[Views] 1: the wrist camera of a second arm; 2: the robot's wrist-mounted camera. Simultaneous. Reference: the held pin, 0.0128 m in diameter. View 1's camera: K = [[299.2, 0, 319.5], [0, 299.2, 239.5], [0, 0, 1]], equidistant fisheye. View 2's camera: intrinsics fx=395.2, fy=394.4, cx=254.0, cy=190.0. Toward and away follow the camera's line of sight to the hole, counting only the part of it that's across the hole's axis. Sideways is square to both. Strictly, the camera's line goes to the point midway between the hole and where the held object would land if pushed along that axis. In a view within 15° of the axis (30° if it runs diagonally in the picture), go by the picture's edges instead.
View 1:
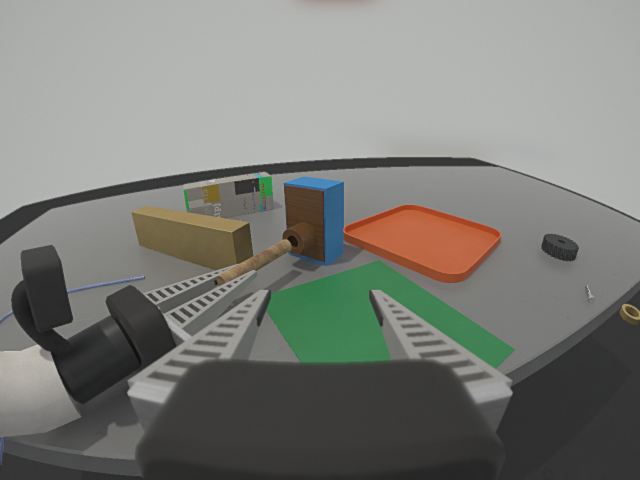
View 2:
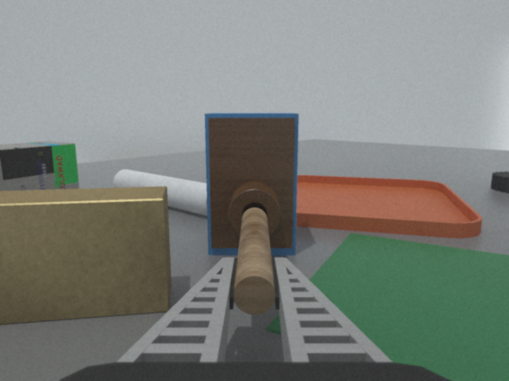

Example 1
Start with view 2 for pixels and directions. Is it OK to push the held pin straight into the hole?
Yes. It's lined up and straight, so slide it straight in.
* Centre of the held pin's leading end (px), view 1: (286, 245)
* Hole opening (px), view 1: (292, 242)
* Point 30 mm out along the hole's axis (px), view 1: (272, 253)
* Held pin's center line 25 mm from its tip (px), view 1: (269, 255)
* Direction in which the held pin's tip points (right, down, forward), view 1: [0.56, -0.35, 0.75]
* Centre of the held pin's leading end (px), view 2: (254, 219)
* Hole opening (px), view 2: (254, 215)
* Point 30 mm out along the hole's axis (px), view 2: (254, 232)
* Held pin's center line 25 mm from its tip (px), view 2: (254, 235)
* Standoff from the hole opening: 9 mm
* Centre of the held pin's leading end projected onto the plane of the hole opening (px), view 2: (254, 215)
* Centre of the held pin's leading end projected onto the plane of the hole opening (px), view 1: (292, 242)
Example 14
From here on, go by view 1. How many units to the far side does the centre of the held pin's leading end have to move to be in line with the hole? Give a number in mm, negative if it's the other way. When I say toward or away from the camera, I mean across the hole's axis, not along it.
0
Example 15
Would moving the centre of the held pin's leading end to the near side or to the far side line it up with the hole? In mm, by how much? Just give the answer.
0 mm
